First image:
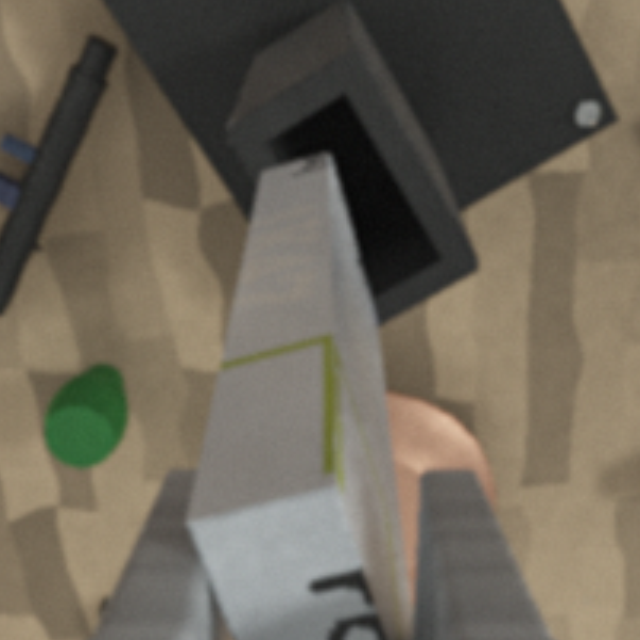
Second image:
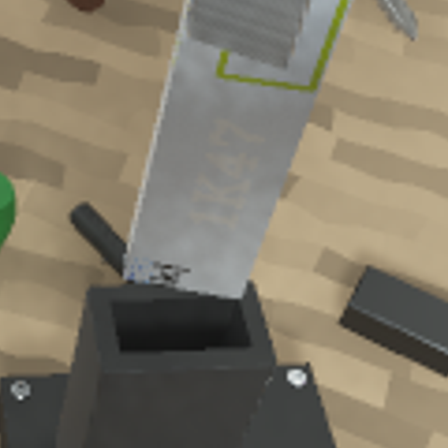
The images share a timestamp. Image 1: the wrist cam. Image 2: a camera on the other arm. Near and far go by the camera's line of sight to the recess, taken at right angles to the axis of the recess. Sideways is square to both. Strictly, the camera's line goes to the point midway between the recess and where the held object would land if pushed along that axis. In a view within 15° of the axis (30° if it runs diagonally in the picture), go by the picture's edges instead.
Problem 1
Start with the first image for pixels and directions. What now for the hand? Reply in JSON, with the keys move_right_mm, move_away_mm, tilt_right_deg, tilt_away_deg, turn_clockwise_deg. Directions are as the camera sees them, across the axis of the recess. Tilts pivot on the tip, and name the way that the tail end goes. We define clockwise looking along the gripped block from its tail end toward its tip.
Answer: {"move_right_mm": 5.5, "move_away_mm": -3.2, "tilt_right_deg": 0, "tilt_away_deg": 0, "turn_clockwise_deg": -15}
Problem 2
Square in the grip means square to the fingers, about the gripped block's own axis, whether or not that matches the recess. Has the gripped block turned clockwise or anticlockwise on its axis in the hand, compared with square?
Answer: anticlockwise
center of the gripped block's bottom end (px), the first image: (321, 247)
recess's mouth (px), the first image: (356, 202)
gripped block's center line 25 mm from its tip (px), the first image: (320, 310)
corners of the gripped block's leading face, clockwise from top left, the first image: (262, 171), (329, 151), (376, 318), (313, 334)
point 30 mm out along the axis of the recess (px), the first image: (362, 266)
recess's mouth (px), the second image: (180, 324)
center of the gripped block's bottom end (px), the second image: (182, 272)
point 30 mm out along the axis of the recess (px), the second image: (205, 244)
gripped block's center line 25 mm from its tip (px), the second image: (203, 201)
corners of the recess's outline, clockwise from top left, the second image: (109, 301), (238, 296), (252, 347), (120, 353)
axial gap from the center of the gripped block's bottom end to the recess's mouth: 11 mm
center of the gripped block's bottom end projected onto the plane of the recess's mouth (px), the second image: (174, 300)
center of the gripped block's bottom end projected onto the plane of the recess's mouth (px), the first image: (321, 224)
